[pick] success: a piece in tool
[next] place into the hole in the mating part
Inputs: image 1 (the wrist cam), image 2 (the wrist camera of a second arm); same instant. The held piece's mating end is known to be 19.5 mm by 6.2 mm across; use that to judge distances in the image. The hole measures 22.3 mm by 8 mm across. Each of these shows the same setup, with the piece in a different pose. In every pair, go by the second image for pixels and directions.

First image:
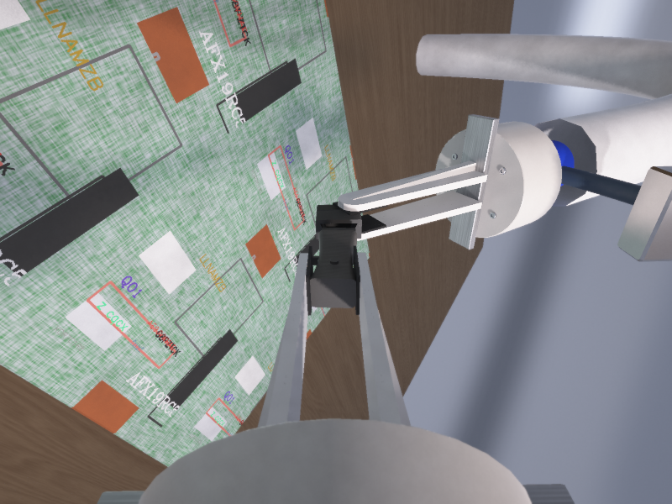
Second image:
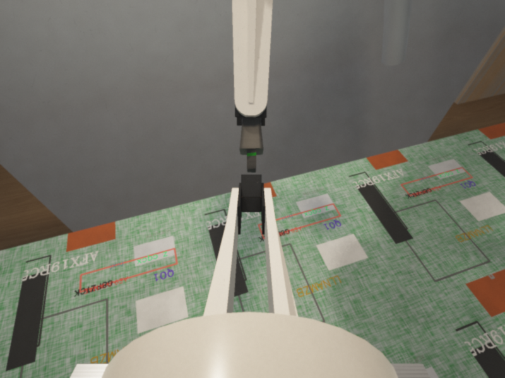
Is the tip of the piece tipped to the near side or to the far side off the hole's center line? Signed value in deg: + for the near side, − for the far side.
4
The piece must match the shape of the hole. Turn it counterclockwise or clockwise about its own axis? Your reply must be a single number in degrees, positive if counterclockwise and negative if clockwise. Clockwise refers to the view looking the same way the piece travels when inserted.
0
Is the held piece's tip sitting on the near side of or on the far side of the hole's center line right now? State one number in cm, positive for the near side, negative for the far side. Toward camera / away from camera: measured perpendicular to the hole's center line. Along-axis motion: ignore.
0.00
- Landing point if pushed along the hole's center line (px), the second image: [251, 175]
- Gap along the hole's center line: 0.35 cm

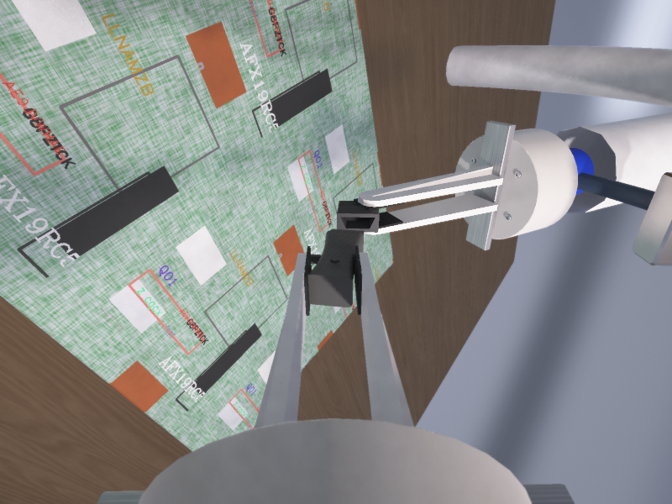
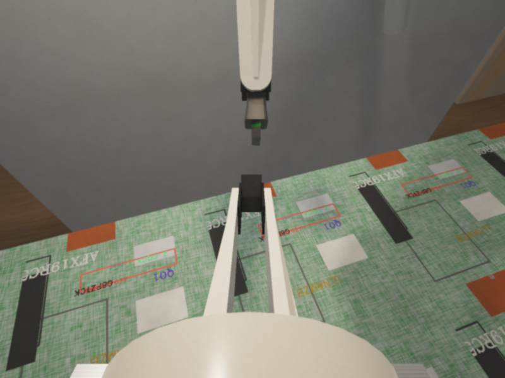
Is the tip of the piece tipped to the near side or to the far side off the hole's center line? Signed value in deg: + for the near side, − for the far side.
5
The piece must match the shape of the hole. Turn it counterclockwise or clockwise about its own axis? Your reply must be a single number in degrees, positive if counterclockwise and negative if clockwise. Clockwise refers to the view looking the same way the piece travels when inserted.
0
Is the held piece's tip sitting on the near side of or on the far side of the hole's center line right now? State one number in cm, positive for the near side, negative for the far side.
-0.54
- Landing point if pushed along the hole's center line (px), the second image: [255, 176]
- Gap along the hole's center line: 2.39 cm
